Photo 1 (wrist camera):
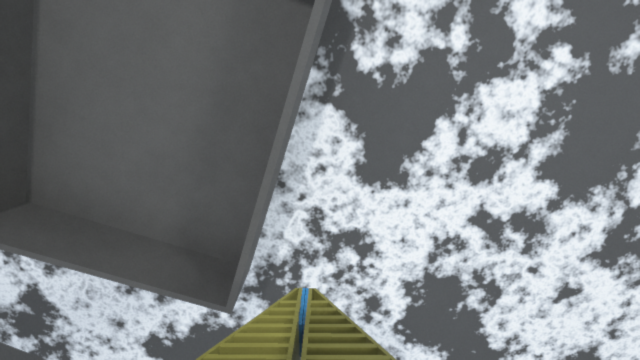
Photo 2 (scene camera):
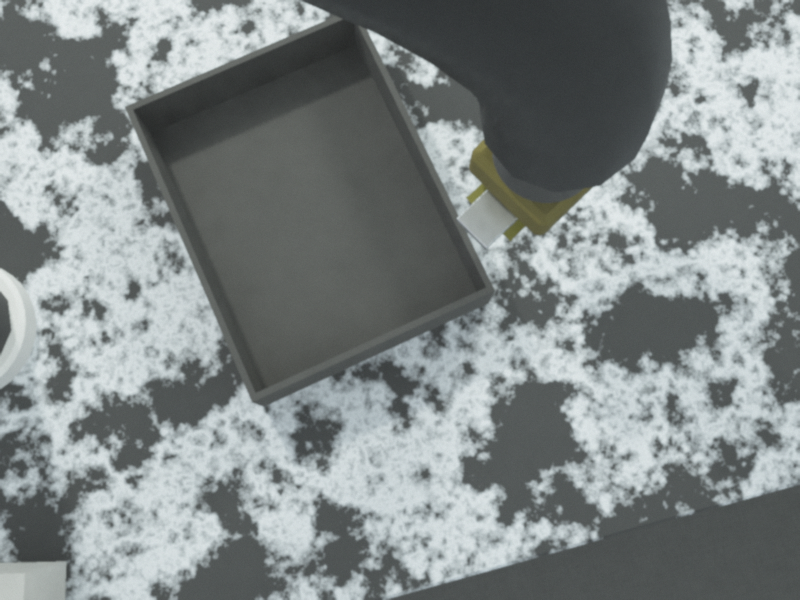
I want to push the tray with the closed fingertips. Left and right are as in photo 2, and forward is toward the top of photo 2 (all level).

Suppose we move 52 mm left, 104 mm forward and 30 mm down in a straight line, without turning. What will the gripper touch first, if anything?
Nothing
